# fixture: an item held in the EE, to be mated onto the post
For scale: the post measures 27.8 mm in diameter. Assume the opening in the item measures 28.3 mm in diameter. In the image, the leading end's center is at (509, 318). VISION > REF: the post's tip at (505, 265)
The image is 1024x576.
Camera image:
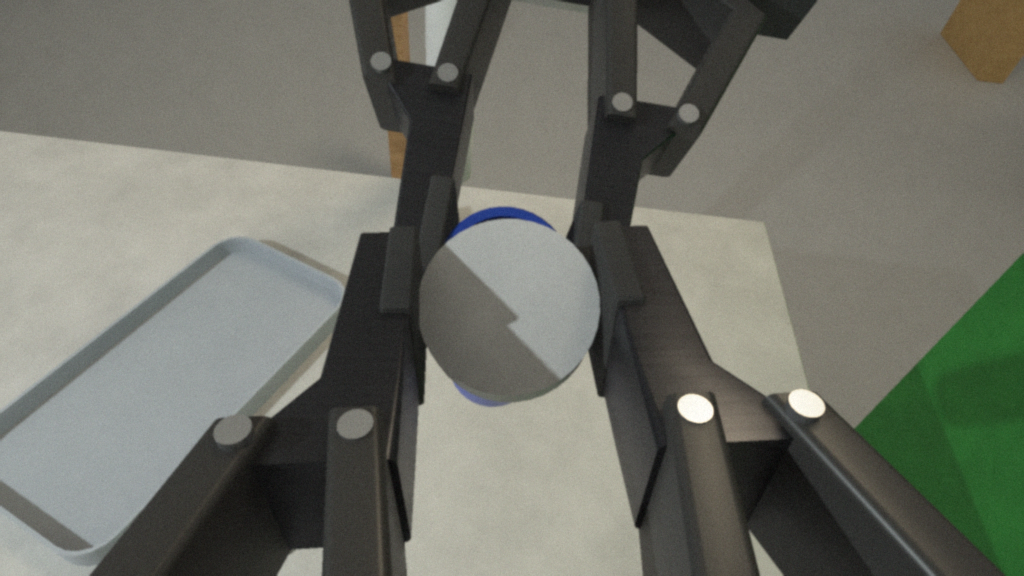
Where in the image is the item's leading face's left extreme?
(427, 307)
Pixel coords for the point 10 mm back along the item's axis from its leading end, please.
(508, 305)
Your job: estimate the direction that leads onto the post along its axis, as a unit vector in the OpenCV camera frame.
[-0.05, 0.30, 0.95]
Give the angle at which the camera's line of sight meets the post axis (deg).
19.3 degrees
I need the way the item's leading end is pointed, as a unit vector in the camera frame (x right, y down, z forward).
[0.01, 0.29, 0.96]
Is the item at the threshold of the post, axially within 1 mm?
No
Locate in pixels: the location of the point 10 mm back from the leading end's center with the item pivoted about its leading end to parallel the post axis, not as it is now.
(511, 304)
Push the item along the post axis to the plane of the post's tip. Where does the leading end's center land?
(507, 327)
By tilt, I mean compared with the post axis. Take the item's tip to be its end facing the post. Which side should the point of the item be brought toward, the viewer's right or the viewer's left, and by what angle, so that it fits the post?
The viewer's left, 3.2°
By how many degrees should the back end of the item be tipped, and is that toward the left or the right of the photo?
3.2°, toward the right.
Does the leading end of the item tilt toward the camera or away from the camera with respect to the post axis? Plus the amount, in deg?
Away, 1.0 degrees
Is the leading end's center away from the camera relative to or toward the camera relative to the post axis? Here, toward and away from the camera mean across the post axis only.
Toward
